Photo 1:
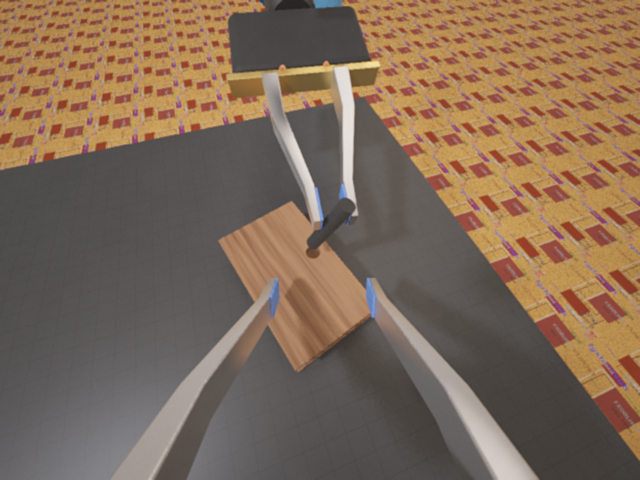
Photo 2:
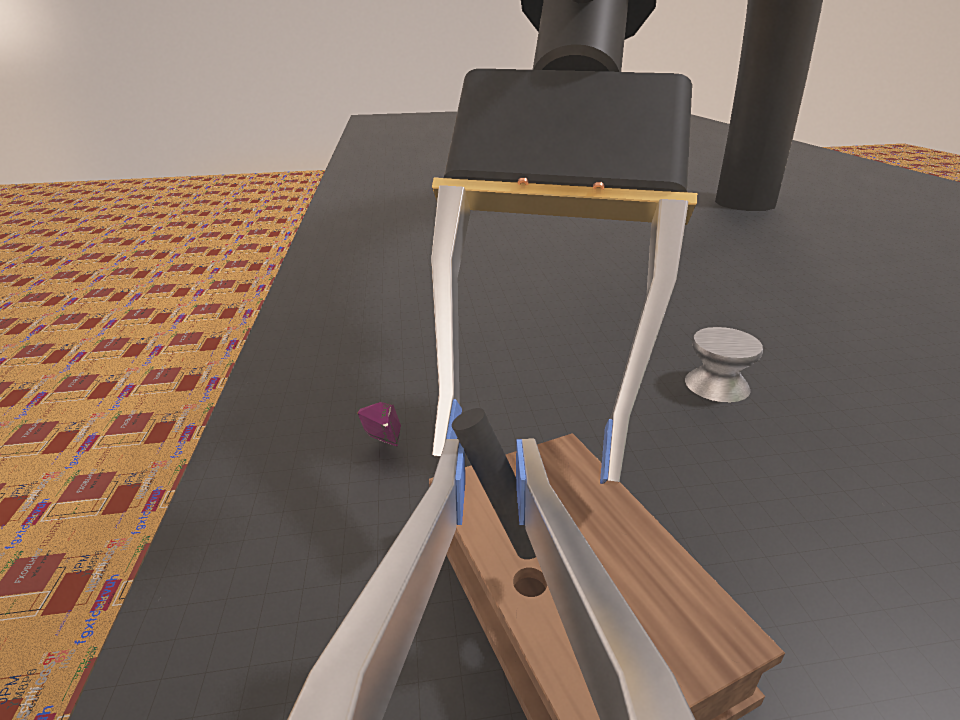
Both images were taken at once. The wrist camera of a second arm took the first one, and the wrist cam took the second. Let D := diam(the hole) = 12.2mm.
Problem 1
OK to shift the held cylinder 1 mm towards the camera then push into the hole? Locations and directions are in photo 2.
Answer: Not yet. Swing the held cylinder's back end 23° right and 4° towards the camera, pivoting on its lower end. Then make that move, and push it straight in.
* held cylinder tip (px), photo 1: [313, 242]
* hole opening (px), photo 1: [313, 252]
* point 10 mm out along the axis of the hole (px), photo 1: [312, 246]
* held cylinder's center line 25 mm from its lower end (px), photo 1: [326, 227]
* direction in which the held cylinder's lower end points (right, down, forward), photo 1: [-0.40, 0.42, 0.82]
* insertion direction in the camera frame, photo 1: [-0.01, 0.50, 0.87]
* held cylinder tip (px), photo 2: [531, 546]
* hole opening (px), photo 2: [530, 581]
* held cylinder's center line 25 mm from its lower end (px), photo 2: [504, 491]
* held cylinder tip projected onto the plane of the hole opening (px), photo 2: [529, 579]
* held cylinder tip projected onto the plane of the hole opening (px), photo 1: [313, 253]

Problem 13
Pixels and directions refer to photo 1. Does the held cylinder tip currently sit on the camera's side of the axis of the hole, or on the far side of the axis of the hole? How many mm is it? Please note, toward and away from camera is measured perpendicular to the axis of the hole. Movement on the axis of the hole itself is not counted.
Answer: 1 mm to the camera's side

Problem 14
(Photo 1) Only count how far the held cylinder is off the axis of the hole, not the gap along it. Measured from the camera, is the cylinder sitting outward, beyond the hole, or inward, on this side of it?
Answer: Inward
